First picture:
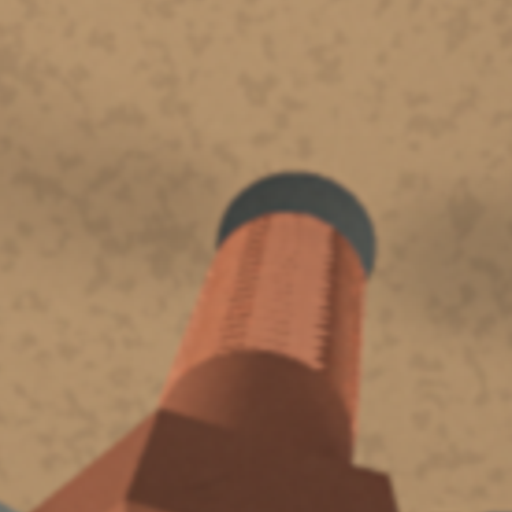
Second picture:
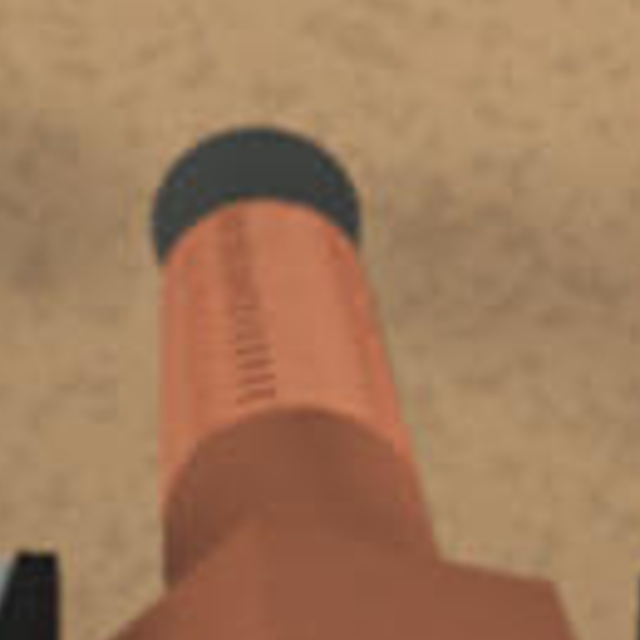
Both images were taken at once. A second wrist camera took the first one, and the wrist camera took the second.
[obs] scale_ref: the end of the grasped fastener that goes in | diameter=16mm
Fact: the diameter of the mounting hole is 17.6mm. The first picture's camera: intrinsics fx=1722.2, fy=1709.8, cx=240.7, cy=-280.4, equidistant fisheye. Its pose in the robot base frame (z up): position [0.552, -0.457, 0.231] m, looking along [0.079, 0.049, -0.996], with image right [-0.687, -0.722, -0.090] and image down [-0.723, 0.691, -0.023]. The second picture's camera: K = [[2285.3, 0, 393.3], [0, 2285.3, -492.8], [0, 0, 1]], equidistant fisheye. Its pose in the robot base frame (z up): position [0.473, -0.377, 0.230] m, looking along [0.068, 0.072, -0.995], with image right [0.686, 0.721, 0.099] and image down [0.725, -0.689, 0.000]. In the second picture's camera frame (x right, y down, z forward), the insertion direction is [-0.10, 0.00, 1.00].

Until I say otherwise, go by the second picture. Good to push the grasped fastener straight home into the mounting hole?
Yes. It's lined up and straight, so guide it straight in.
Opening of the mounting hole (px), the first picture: (296, 247)
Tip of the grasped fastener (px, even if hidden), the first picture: (287, 284)
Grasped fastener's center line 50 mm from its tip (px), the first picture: (244, 484)
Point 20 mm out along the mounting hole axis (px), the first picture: (283, 303)
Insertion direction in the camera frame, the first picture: [0.09, 0.02, 1.00]
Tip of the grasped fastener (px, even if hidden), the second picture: (264, 293)
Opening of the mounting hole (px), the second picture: (256, 227)
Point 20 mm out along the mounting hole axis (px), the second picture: (267, 309)
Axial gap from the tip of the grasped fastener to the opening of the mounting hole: 15.1 mm
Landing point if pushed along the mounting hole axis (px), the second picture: (256, 232)
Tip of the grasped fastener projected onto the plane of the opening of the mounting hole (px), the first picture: (296, 243)
